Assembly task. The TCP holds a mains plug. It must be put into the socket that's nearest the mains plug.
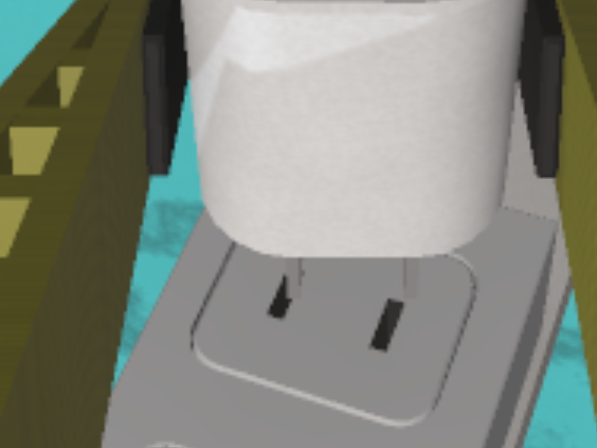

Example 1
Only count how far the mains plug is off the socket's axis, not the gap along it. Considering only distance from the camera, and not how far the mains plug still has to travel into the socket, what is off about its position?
It is too close to the camera
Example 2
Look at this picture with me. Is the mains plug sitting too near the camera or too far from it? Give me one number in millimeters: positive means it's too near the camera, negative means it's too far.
+3 mm
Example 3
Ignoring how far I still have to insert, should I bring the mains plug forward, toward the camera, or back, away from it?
I should bring it back.
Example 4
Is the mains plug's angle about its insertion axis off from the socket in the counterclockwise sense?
Yes.
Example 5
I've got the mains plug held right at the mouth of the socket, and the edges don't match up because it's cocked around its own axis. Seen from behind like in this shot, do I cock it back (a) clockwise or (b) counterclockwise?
a
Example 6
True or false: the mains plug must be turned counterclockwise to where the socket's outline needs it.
False
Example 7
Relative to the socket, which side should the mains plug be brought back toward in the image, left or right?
Left
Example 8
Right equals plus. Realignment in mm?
-2 mm
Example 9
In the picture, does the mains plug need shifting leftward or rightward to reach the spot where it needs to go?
It needs shifting leftward.
